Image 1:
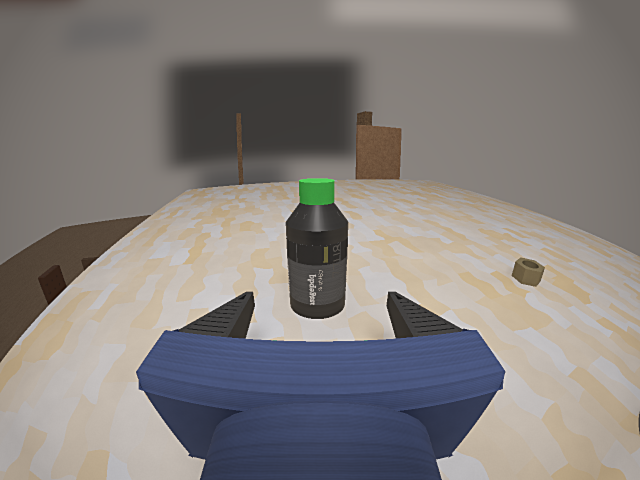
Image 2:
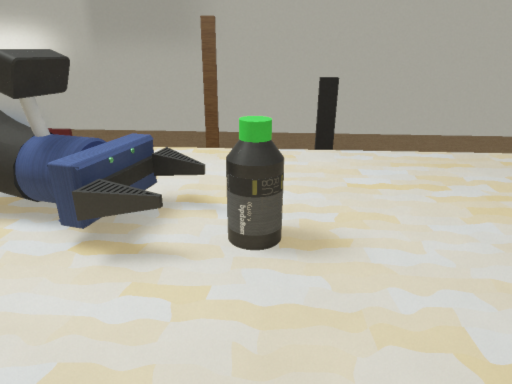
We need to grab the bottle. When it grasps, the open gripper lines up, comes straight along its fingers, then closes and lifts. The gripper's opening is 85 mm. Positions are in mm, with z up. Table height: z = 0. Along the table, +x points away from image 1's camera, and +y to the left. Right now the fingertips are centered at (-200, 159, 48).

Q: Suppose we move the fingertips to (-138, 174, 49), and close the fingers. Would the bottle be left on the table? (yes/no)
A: no
